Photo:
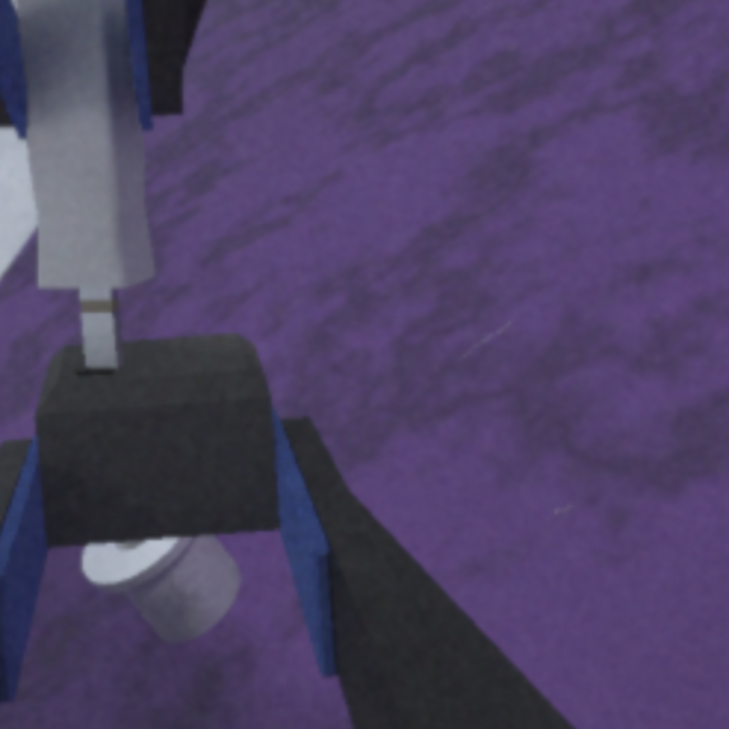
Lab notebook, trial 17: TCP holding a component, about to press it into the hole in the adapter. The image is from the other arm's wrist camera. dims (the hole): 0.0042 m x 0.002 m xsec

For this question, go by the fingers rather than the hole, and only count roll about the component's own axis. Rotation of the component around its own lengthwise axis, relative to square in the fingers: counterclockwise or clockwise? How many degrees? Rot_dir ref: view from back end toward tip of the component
Can't tell exactly from this view: somewhere between 36° clockwise and 2° counterclockwise. I'd look again from closer, or from another side.
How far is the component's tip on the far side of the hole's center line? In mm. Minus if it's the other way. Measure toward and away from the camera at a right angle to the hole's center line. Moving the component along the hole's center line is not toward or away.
1
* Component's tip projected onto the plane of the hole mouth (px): [105, 368]
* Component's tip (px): [105, 365]
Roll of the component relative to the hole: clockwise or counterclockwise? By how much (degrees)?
Unclear from this view: probably between 48° clockwise and 10° clockwise. I'd look again from closer, or from another side.
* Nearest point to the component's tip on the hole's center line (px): [94, 369]
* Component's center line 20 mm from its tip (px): [88, 173]
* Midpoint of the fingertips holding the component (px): [84, 93]
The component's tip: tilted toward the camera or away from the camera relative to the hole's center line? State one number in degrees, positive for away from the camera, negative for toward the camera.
-5
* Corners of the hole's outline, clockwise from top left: [75, 370], [116, 367], [115, 373], [73, 377]
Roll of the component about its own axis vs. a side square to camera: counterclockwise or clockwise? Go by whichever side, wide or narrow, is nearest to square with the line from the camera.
Clockwise
